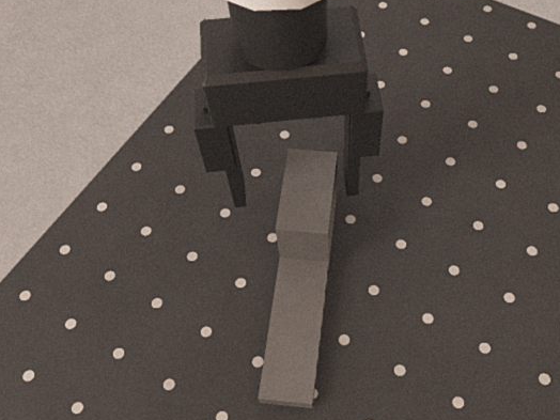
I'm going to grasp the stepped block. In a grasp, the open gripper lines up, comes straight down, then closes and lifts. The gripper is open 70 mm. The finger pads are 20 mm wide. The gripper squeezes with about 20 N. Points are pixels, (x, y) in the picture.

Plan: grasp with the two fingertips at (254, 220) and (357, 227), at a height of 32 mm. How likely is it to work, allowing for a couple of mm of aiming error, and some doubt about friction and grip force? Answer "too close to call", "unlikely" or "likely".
likely
